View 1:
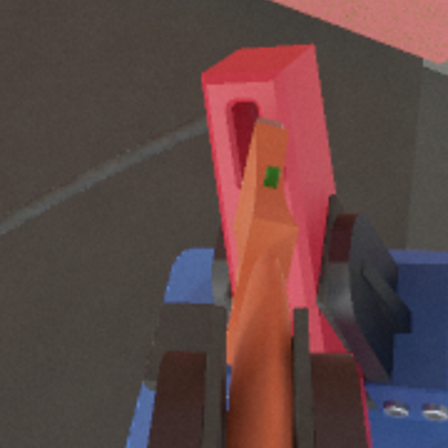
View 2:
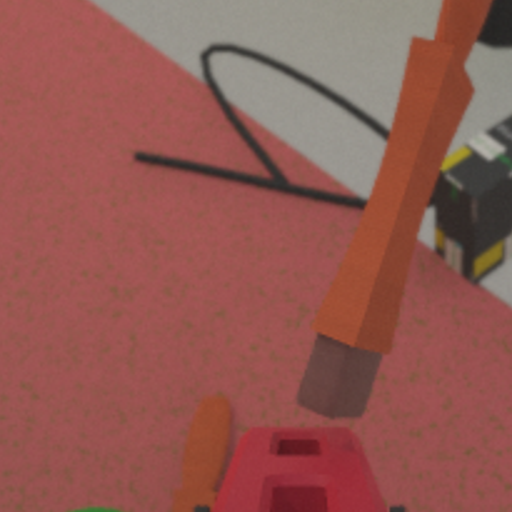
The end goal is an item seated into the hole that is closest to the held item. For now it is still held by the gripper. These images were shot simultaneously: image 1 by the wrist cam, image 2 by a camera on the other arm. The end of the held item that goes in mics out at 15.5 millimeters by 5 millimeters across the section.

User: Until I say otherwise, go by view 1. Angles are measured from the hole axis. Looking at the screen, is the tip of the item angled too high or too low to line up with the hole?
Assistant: Too low
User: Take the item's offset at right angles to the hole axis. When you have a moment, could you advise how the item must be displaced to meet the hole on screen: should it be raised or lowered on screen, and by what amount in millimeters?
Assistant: Raised, 1 mm
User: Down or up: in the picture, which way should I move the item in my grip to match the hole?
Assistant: up
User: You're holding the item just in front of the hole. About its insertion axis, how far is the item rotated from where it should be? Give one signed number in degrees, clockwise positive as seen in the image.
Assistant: +21°
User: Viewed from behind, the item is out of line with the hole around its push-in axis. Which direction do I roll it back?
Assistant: Counterclockwise
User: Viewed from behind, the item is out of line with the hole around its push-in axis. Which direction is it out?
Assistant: Clockwise
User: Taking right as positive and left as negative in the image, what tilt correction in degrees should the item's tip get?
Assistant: 20°
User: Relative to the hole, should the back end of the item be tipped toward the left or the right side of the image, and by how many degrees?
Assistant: Toward the left side, 20 degrees
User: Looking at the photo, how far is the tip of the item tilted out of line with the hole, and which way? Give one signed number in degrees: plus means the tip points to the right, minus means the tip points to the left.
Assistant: -20°
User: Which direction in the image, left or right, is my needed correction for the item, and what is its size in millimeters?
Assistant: Left, 4 mm
